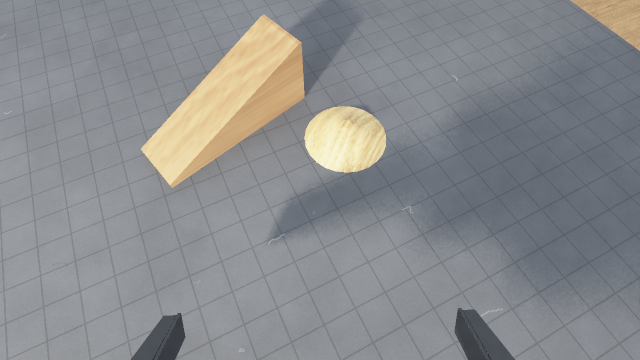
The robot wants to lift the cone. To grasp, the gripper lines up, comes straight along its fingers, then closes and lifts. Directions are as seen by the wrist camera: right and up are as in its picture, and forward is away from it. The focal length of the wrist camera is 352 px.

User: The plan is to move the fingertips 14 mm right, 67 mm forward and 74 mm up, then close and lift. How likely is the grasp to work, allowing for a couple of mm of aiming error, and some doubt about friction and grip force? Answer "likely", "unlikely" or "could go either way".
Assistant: unlikely

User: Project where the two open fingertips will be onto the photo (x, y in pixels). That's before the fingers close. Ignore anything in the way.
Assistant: [260, 131] and [433, 128]
